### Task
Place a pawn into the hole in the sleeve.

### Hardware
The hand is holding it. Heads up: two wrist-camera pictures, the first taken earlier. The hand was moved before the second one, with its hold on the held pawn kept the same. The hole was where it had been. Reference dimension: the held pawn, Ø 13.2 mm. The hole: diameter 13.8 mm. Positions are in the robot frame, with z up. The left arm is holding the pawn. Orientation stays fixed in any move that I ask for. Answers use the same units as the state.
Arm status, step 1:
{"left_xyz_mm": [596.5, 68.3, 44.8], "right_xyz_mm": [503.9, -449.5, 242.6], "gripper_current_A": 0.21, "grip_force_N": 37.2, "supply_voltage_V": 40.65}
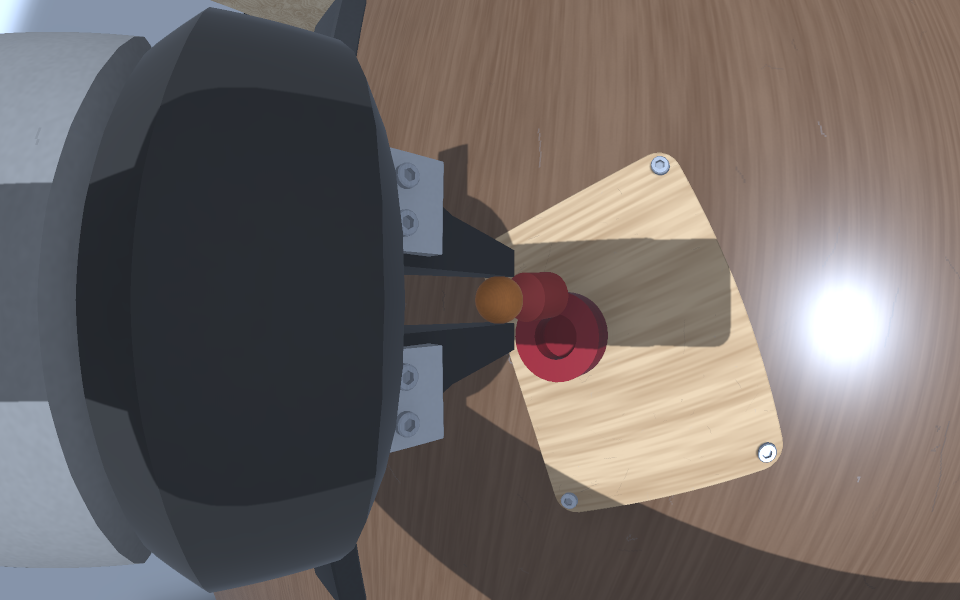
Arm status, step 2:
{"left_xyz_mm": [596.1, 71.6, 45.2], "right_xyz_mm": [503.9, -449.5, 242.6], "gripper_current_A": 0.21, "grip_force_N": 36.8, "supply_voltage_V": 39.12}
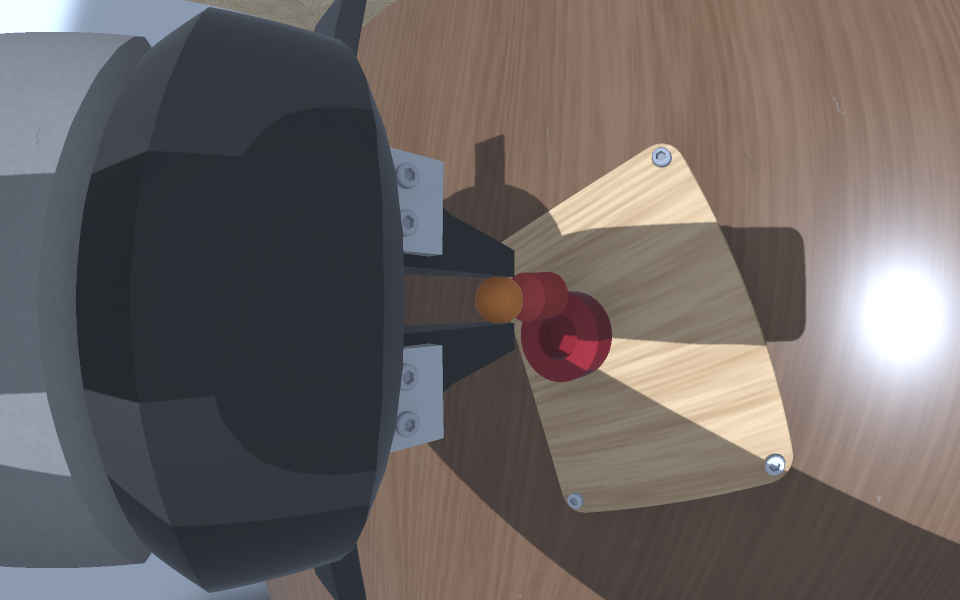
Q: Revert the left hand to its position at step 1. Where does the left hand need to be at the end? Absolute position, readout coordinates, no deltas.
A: [596.5, 68.3, 44.8]

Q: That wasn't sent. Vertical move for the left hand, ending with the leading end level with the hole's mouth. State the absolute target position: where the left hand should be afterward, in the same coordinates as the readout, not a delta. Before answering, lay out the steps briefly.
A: Now at [596.1, 71.6, 45.2]
Move by [0.0, 0.0, -3.1]
x: 596.1 + 0.0 = 596.1
y: 71.6 + 0.0 = 71.6
z: 45.2 - 3.1 = 42.1
Answer: [596.1, 71.6, 42.1]
